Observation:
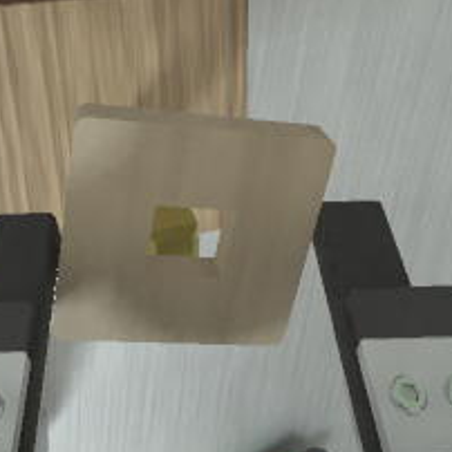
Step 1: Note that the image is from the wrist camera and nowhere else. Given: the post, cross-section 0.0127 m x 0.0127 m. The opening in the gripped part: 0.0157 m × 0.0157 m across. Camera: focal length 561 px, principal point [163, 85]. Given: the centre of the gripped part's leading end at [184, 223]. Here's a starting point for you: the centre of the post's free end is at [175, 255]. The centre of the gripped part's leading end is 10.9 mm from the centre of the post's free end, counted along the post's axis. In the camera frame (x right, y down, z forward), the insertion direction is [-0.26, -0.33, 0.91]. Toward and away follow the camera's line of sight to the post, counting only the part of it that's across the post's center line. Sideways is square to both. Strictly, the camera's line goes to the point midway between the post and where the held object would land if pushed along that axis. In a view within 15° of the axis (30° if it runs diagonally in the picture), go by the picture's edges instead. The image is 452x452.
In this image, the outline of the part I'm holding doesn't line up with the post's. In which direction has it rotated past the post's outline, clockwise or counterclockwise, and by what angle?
Clockwise, 11°.
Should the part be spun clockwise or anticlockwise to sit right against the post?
anticlockwise
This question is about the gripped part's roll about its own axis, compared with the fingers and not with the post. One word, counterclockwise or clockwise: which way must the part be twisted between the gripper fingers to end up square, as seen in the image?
counterclockwise
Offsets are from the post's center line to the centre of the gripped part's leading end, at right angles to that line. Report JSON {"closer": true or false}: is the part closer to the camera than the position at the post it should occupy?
{"closer": true}
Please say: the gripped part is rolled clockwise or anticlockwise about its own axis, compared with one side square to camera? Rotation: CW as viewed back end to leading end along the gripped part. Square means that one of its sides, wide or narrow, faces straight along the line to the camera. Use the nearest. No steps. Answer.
Clockwise
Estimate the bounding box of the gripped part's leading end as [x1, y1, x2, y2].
[52, 101, 325, 322]
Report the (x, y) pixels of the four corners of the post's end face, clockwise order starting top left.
[156, 243], [192, 236], [193, 267], [158, 275]
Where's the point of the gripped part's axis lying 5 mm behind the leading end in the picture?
[188, 238]
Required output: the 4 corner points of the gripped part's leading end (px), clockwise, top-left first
[76, 101], [325, 125], [272, 322], [52, 315]
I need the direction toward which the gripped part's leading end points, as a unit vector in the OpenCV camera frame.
[-0.12, -0.34, 0.93]
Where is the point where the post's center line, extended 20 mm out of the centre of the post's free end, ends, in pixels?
[203, 316]
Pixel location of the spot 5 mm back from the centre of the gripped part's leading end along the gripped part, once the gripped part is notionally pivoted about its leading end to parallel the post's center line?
[191, 237]
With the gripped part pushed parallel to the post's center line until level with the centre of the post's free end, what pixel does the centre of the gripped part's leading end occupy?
[169, 196]
